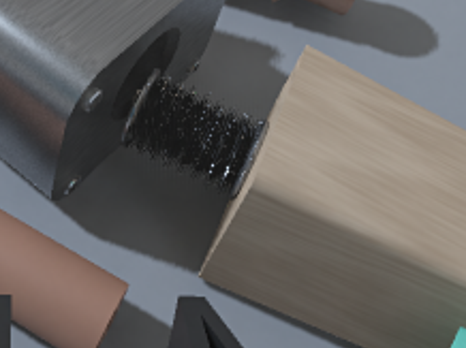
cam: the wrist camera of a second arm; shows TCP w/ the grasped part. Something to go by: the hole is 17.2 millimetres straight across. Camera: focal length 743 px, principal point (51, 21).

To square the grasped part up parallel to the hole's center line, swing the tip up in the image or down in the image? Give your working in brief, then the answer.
Tip at (137, 106)
50 mm back along its center line: (411, 237)
If it were straight, that would be at (392, 289)
The difference has a component of 53.5 px up in the image
At about 6.23 px/mm, that's 53.5 / 6.23 = 8.6 mm
Its rear end leans asin(8.6 / 50) = 10° that way, so its tip points down in the image
Answer: Up

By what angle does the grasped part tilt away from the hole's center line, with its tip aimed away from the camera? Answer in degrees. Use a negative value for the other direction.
-9

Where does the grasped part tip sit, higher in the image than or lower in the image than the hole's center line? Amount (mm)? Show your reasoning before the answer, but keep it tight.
Tip at (137, 106), hole at (146, 74)
Gap along the axis ≈ 1.8 mm
Pushed straight in, it lands at (129, 100)
Its miss has a component of 31.0 px down in the image
Scale that way ≈ 5.46 px/mm
Offset = 31.0 / 5.46 = 5.7 mm
Answer: Lower, 5.7 mm

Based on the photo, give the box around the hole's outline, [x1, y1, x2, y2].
[117, 35, 174, 113]

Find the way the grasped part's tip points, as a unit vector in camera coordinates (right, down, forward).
[-0.88, -0.41, 0.25]

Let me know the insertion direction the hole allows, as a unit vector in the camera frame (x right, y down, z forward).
[-0.75, -0.53, 0.40]

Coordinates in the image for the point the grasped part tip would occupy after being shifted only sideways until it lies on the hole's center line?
(154, 80)

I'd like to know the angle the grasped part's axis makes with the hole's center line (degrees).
13 deg
